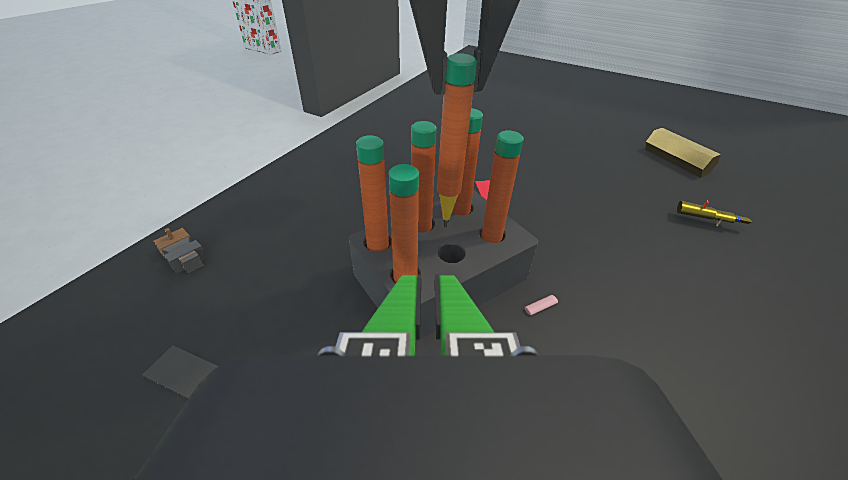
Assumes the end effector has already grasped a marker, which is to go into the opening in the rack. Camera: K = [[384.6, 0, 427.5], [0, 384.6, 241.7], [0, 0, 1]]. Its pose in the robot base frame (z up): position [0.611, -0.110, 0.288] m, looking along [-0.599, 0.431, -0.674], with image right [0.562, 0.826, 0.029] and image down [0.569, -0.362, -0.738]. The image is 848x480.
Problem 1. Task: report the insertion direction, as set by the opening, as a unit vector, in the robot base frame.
[0.00, 0.00, -1.00]
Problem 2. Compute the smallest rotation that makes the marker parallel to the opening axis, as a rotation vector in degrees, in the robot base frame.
[-1, -2, 0]
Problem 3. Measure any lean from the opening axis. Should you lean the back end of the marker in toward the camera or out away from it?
away
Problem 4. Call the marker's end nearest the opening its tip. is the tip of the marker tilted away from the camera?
yes
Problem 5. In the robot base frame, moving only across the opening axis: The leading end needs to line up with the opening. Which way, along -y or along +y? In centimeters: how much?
-y, 0.49 cm
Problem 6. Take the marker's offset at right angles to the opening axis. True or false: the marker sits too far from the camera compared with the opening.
True
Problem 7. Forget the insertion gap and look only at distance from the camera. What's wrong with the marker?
Too far from the camera.
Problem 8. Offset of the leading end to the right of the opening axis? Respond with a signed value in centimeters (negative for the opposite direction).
-0.58
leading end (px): (445, 226)
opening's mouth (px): (451, 252)
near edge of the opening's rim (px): (450, 262)
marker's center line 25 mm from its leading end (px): (448, 198)
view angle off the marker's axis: 48°
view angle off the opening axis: 46°
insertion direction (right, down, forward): [-0.03, 0.74, 0.67]
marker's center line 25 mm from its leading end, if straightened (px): (447, 198)
